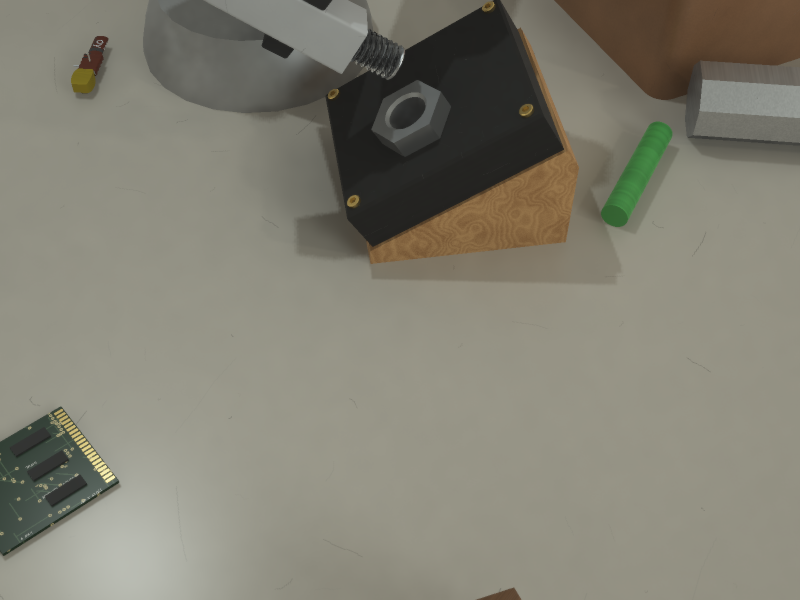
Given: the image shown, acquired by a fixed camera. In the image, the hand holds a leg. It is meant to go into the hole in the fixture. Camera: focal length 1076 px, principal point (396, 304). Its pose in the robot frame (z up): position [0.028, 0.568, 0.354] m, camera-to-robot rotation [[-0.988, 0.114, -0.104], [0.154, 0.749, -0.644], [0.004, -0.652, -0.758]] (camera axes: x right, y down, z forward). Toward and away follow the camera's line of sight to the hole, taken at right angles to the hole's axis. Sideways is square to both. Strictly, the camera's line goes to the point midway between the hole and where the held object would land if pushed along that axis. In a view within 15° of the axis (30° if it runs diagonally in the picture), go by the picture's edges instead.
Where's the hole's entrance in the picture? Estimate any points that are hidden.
(405, 110)
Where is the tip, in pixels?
(396, 63)
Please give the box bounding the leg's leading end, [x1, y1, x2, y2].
[387, 48, 405, 79]
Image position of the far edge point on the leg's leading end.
(393, 57)
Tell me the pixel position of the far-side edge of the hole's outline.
(398, 100)
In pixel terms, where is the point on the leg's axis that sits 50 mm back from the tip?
(292, 9)
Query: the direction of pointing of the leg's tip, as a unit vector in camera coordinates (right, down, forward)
[0.85, 0.36, 0.39]
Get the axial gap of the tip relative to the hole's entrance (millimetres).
13.3 mm
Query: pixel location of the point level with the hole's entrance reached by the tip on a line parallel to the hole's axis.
(410, 84)
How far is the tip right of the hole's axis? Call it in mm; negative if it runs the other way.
8.5
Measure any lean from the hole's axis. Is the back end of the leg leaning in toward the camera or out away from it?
away
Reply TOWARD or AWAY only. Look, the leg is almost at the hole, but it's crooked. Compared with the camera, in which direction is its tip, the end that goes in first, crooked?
TOWARD
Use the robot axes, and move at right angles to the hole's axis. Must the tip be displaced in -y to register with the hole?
No
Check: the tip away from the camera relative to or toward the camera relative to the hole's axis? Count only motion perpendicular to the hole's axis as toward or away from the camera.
Away
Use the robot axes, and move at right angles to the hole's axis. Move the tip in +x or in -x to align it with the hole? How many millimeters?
+x, 4.6 mm
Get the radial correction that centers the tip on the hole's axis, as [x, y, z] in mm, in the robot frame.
[4.6, 14.4, -2.6]
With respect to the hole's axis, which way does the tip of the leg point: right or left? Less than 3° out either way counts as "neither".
Right
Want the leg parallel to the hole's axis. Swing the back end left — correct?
No
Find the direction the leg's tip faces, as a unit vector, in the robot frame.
[-0.84, 0.15, -0.52]
